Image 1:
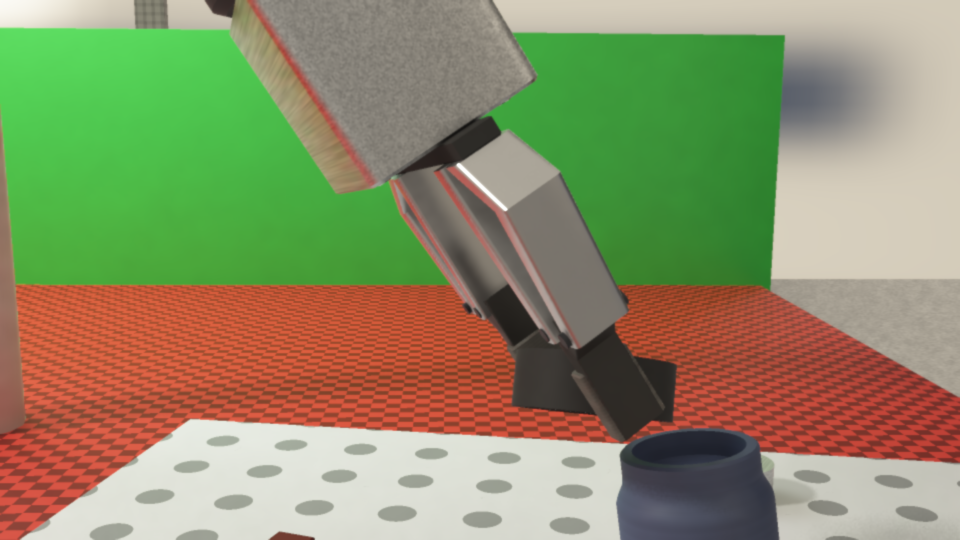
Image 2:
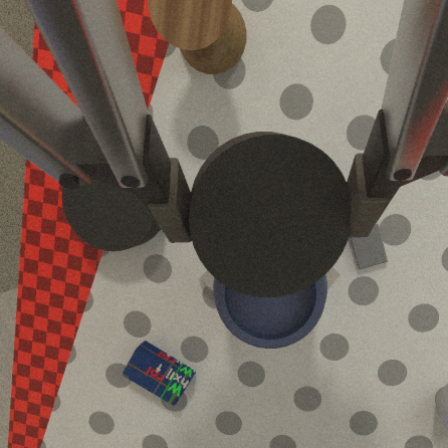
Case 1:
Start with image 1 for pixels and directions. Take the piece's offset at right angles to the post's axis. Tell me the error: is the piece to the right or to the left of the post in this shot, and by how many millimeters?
To the left, 31 millimeters
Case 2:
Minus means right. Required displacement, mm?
-31 mm
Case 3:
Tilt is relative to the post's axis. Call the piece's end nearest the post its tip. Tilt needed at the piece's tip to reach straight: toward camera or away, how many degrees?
Away, 16°
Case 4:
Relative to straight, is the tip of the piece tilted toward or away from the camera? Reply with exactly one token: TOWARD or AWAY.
TOWARD
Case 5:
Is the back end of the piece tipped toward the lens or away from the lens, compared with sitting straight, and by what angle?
Away from the lens, 16°
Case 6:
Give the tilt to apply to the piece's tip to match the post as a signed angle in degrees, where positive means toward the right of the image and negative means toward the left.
+11°
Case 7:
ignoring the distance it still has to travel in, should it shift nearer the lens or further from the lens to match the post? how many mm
further from the lens, 15 mm
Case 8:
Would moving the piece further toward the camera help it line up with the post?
No
